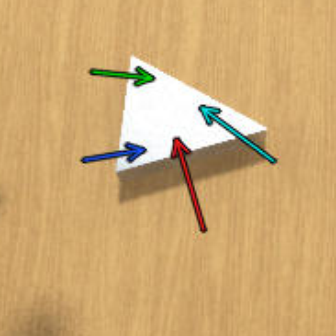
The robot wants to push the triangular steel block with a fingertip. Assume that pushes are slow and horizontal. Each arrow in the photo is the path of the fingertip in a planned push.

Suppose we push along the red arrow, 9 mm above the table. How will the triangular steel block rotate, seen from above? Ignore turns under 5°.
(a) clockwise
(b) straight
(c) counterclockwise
b

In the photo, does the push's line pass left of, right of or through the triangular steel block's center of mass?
Through it

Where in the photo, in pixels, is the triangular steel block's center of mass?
[172, 124]

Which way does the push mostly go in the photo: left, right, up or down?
up

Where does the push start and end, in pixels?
From [203, 229] to [176, 140]
